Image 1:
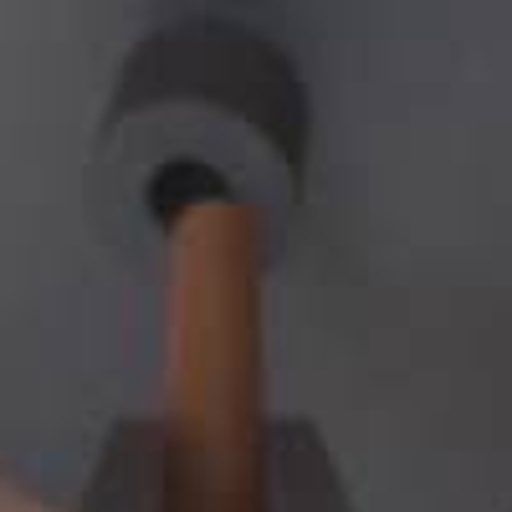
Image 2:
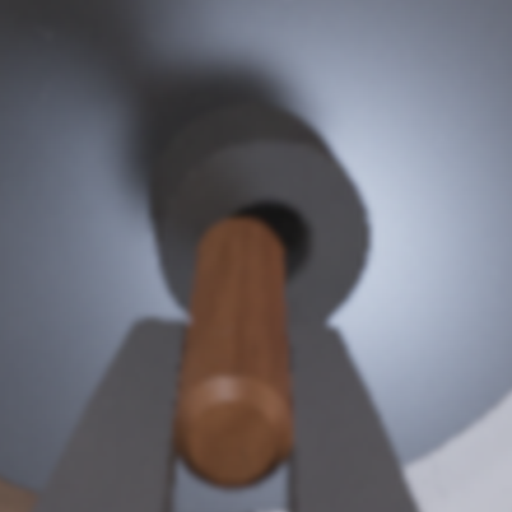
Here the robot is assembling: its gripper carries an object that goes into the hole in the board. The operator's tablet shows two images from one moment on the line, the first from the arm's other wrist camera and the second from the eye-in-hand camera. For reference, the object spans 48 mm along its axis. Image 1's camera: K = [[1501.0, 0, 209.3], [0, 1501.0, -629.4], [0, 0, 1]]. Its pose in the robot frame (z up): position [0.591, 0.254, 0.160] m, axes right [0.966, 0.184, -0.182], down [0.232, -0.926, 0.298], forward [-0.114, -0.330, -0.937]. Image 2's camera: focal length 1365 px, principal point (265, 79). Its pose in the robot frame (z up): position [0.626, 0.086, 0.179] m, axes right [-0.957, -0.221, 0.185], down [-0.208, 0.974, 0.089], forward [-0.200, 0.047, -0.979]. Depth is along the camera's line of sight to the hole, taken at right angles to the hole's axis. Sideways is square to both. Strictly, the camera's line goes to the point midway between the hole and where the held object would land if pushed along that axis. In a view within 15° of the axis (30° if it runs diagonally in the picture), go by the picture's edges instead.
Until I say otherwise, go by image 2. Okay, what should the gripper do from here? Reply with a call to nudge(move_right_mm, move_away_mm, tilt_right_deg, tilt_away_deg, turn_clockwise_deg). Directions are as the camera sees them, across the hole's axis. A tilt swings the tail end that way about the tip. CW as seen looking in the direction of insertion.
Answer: nudge(3.2, 1.4, 6, 7, 0)
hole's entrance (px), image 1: (190, 202)
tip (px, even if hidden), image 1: (216, 226)
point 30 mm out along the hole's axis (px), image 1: (137, 425)
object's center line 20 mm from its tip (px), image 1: (216, 387)
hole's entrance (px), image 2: (266, 245)
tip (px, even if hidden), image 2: (239, 255)
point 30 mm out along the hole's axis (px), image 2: (315, 360)
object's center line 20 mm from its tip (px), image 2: (237, 315)
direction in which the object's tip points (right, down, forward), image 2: [-0.01, -0.16, 0.99]
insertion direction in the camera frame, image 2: [-0.15, -0.24, 0.96]
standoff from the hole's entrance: 3 mm
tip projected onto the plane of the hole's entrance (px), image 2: (236, 245)
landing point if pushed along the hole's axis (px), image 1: (220, 206)
